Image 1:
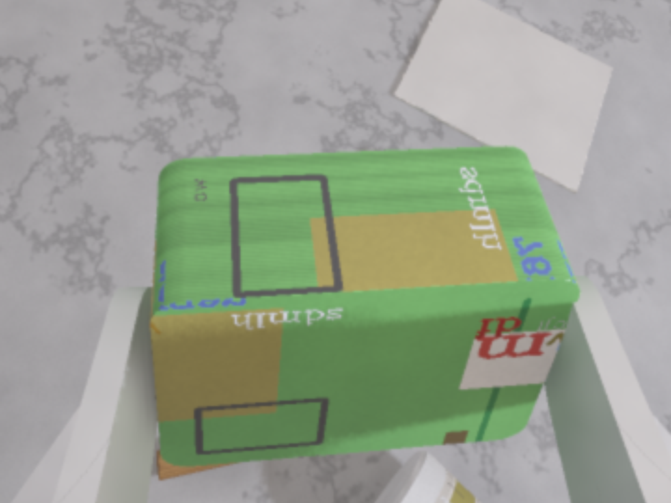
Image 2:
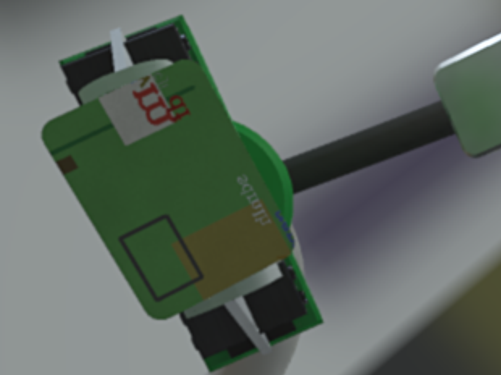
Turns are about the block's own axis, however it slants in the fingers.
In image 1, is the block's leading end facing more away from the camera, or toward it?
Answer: Away
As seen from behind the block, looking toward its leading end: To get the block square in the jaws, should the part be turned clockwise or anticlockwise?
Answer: Anticlockwise
